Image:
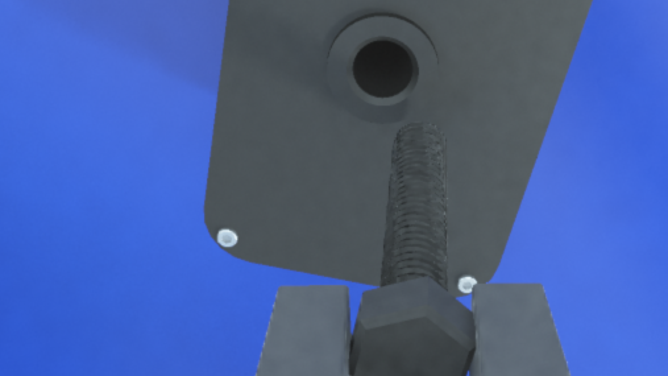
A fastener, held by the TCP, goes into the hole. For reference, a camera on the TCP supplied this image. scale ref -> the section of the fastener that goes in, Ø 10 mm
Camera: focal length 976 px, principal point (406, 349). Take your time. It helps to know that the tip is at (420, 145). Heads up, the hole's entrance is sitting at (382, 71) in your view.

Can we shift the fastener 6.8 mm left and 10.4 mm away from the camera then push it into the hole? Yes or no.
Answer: No. That move goes the wrong way. Move the fastener 6.8 mm left and 10.4 mm towards the camera. Then push it straight in.
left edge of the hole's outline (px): (352, 71)
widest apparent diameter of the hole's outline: 61 px
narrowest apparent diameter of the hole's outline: 58 px
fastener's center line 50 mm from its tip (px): (413, 301)
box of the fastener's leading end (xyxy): [393, 120, 446, 168]
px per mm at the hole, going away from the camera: 5.3
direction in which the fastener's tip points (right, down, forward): [0.03, -0.61, 0.79]
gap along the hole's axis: 8.3 mm
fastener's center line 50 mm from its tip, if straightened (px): (425, 307)
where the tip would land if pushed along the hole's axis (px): (419, 124)
